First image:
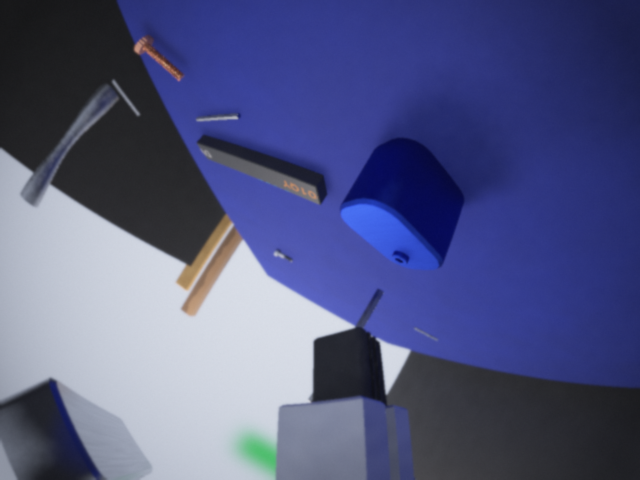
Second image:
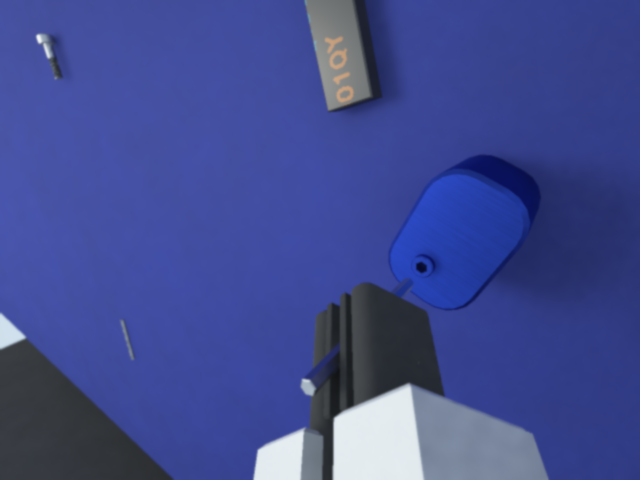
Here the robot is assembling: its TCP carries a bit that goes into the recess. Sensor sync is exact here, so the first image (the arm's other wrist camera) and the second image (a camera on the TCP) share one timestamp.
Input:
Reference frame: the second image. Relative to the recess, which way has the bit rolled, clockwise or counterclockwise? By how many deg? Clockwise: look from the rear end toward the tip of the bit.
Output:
clockwise, 18.4 degrees

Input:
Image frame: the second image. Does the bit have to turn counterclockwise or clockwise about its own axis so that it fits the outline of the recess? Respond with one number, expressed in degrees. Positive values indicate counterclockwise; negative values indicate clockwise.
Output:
18.4

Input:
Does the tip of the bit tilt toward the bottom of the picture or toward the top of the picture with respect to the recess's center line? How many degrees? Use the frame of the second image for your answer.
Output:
down, 3.0 degrees

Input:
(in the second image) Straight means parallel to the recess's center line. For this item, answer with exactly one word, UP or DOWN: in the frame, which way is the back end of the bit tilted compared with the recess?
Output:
UP

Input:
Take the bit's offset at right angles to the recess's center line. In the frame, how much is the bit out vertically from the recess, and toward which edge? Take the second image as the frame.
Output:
2 mm, toward the top edge

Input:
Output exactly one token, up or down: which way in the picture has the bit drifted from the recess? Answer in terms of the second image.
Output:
up
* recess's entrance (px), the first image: [399, 260]
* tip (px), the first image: [380, 290]
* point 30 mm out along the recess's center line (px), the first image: [366, 326]
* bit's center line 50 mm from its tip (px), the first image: [311, 400]
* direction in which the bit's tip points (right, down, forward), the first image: [0.54, -0.79, 0.30]
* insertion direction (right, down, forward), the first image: [0.49, -0.82, 0.28]
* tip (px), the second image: [408, 282]
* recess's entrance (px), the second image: [421, 267]
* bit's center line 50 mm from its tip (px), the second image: [308, 386]
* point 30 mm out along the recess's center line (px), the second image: [381, 310]
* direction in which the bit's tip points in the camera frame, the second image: [0.56, -0.26, 0.79]
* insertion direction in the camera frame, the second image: [0.58, -0.31, 0.76]
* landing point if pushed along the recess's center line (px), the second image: [426, 263]
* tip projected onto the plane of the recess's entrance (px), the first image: [396, 257]

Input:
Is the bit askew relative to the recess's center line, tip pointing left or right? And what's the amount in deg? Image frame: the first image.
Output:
right, 2.5 degrees
